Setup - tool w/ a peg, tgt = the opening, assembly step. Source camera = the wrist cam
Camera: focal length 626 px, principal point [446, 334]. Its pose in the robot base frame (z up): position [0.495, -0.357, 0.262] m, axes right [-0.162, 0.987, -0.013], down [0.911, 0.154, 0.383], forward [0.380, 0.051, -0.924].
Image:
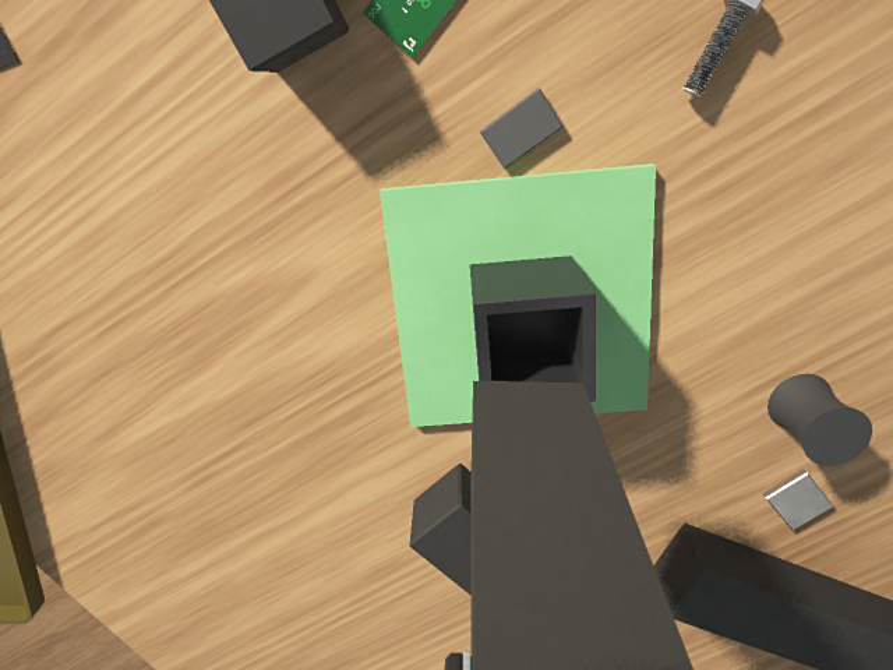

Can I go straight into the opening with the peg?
Not yet. Twist the peg 6 deg counterclockwise, as seen from its back end. Shift the peg 10 mm right and 7 mm towards the camera. Then slide it straight in.

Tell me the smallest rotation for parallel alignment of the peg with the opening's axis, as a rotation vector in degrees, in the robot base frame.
[-2, 1, 0]

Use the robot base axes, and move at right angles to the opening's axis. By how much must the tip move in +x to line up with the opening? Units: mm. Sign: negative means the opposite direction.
-10

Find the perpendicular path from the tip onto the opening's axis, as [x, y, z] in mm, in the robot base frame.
[-10.1, 5.9, 0.0]

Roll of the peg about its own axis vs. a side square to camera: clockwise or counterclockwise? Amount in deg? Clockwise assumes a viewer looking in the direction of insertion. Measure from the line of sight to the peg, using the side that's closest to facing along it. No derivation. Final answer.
clockwise, 11 deg

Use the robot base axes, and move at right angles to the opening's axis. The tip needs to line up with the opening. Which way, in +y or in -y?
+y
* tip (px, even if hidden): [524, 428]
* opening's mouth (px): [536, 354]
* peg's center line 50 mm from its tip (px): [541, 531]
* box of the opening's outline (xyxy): [486, 307, 583, 398]
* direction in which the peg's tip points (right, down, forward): [0.04, -0.36, 0.93]
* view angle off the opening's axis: 25 deg
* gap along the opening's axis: 37 mm
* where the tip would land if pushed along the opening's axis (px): [514, 376]
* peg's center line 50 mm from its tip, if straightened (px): [546, 536]
